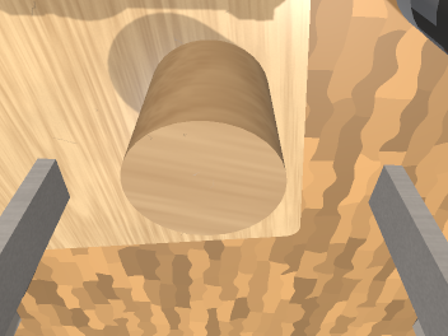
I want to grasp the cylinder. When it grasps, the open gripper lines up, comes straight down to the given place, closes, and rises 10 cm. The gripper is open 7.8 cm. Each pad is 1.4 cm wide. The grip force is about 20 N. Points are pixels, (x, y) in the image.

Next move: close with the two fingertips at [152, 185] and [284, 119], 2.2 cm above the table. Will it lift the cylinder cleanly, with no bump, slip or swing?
Yes.
